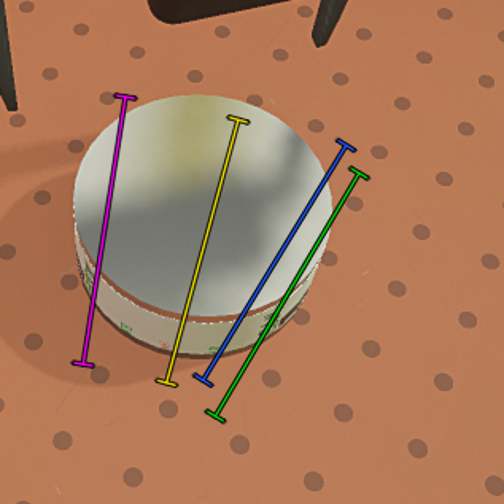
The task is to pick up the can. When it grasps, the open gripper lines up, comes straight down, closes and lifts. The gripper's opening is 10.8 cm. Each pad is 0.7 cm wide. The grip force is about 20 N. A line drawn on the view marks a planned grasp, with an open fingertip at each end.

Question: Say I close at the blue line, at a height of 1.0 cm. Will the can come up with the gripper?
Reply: No.
